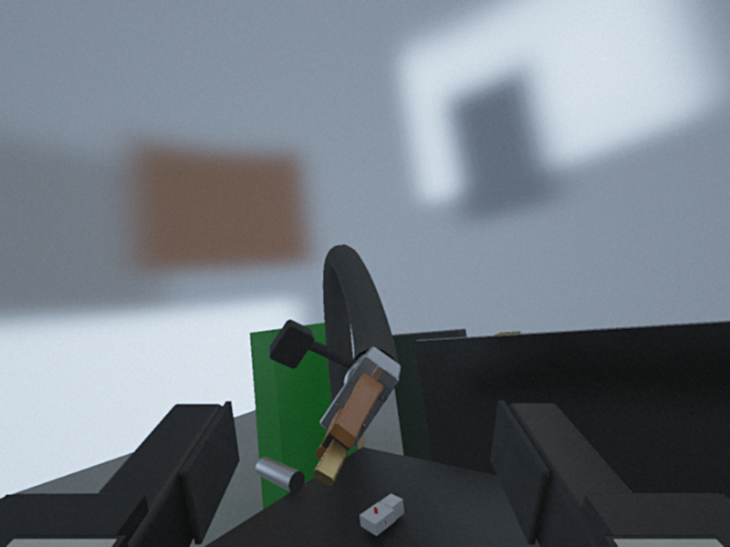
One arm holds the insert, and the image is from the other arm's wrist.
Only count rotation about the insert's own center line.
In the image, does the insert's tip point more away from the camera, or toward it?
Toward
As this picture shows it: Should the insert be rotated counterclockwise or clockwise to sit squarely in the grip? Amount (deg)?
Clockwise, 10.1 degrees
